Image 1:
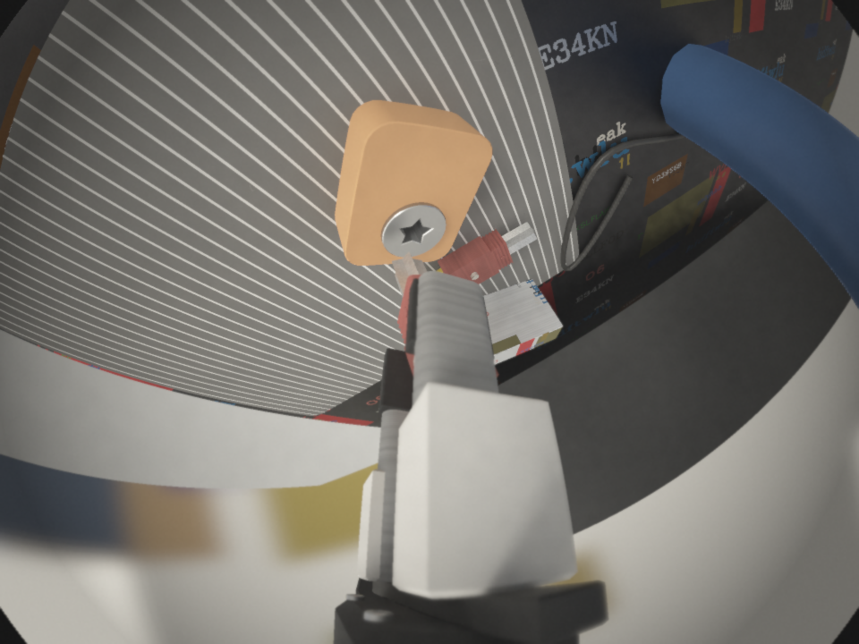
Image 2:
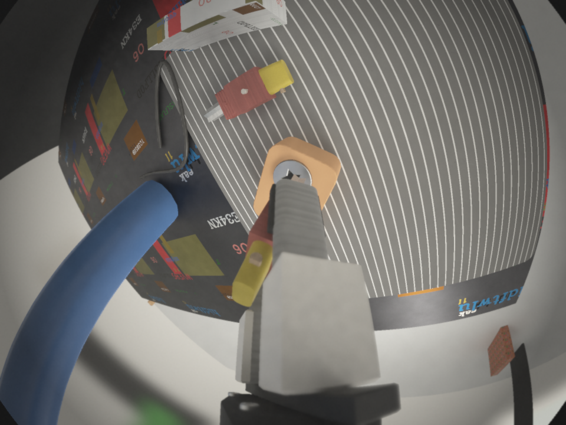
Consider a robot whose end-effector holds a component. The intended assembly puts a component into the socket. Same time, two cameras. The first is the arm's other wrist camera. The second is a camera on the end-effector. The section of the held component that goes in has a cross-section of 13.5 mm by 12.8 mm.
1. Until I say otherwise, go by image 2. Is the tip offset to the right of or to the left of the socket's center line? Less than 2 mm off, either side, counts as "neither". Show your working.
Tip at (298, 182), socket at (291, 179)
Gap along the axis ≈ 12.3 mm
Pushed straight in, it lands at (303, 176)
Its miss has a component of 11.5 px to the right
Scale that way ≈ 1.33 px/mm
Offset = 11.5 / 1.33 = 8.6 mm
=> Right
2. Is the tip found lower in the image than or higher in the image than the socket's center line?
Higher
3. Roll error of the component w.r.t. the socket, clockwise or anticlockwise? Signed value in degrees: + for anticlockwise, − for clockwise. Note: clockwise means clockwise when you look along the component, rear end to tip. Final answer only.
2
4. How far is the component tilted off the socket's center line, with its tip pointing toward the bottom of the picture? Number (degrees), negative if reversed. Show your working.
Tip at (298, 182)
50 mm back along its center line: (272, 233)
If it were straight, that would be at (267, 224)
The difference has a component of 9.0 px toward the bottom of the picture
At about 1.64 px/mm, that's 9.0 / 1.64 = 5.5 mm
Its rear end leans asin(5.5 / 50) = 6° that way, so its tip points toward the top of the picture
=> -6
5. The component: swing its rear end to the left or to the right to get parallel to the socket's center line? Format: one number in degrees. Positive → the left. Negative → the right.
3
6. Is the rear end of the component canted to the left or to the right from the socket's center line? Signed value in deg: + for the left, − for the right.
-3
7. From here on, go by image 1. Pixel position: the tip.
(405, 264)
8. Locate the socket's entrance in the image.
(415, 233)
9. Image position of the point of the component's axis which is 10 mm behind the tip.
(412, 279)
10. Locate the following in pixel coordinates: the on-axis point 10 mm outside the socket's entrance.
(422, 248)
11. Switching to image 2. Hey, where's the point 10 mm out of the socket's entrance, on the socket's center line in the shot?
(286, 185)
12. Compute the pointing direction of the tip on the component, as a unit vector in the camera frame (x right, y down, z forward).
[0.30, -0.61, 0.74]
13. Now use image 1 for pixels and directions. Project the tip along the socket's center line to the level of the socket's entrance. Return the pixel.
(397, 245)
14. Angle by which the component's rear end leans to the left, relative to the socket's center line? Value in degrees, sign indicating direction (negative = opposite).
1
